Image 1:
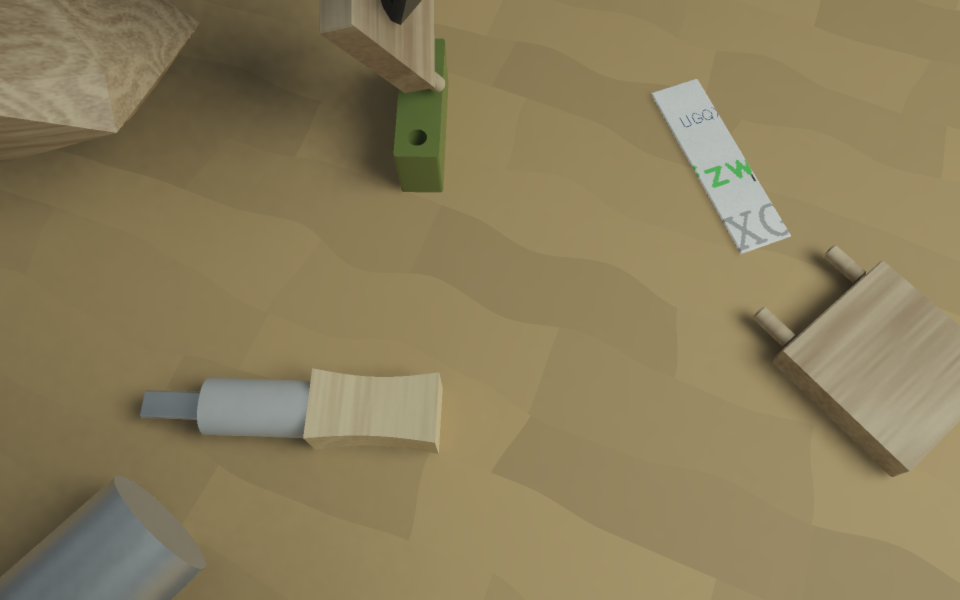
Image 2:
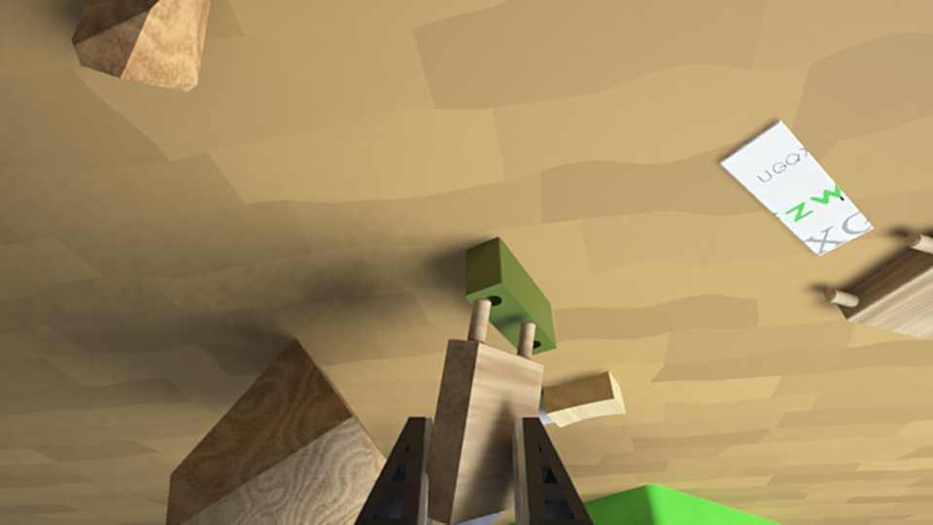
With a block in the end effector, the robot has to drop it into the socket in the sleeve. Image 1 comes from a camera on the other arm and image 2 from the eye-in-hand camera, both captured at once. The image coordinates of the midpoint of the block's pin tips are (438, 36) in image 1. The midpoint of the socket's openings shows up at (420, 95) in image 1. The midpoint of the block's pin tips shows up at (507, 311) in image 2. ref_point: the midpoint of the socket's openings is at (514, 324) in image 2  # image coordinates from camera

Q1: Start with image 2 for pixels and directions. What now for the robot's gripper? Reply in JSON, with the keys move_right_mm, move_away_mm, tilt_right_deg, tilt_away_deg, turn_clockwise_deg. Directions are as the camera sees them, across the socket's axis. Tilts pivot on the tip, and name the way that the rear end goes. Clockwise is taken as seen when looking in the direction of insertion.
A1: {"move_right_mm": 1.7, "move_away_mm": 15.1, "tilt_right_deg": 12, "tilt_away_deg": -25, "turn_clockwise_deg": -1}
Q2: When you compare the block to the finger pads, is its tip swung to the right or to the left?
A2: right
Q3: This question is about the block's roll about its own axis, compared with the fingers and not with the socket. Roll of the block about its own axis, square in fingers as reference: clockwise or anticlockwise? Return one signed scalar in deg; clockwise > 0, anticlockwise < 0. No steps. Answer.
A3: -31
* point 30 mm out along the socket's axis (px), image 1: (408, 12)
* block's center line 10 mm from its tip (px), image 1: (421, 20)
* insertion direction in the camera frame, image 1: [0.02, 0.39, 0.92]
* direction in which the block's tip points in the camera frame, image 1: [0.39, 0.08, 0.92]
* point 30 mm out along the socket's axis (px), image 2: (522, 421)
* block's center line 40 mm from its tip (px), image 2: (483, 471)
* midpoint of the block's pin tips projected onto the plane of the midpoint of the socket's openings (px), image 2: (506, 293)
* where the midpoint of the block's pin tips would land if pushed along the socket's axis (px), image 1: (439, 52)
